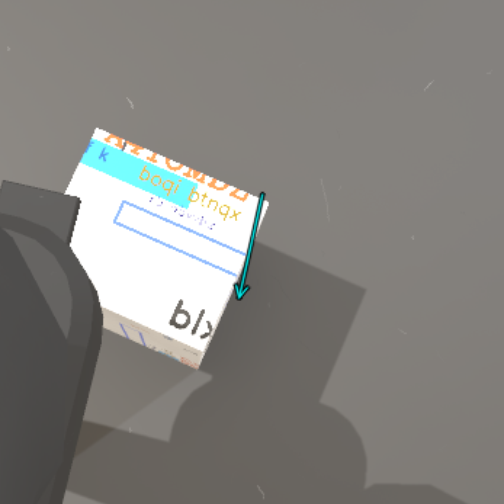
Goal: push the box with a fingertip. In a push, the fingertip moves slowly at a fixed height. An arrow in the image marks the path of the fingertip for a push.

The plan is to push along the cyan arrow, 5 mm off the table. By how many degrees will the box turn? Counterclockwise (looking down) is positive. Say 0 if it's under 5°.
-39
